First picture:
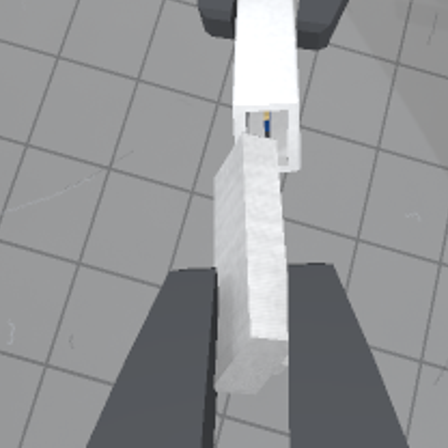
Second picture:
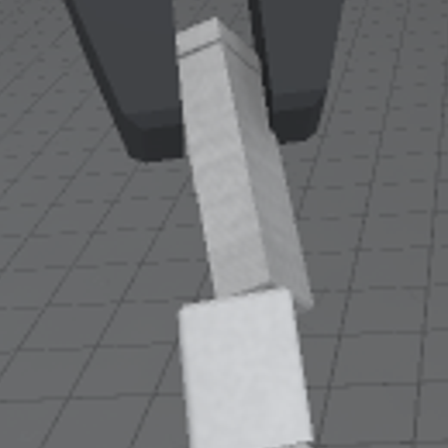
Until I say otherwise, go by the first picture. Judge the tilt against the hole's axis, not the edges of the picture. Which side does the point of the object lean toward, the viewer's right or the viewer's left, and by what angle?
The viewer's left, 3°
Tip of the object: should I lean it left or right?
Right.
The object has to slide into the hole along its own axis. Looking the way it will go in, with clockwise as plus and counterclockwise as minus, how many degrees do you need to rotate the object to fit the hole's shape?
-25°
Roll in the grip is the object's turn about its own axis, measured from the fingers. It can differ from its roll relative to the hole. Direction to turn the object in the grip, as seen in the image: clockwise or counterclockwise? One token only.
counterclockwise
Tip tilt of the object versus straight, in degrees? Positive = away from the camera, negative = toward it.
-5°
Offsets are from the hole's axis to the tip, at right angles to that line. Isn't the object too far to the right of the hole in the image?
No
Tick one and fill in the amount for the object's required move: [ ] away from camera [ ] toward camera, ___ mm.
Toward camera, 2 mm
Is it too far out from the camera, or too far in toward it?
Too far out from the camera, 2 mm.
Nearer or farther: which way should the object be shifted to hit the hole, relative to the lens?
Nearer
